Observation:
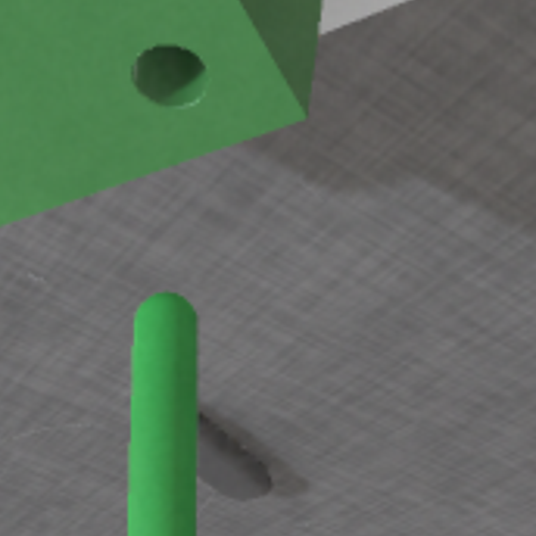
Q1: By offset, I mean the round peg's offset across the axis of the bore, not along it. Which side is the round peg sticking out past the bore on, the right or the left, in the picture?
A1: right
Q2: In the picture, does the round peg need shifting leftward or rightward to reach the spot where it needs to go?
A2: It needs shifting leftward.
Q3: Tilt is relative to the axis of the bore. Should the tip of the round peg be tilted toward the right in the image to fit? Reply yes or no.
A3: yes
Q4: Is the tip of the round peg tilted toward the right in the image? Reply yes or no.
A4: no
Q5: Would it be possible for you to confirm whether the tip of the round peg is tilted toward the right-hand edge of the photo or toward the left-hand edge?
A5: It is tilted toward the left-hand edge.
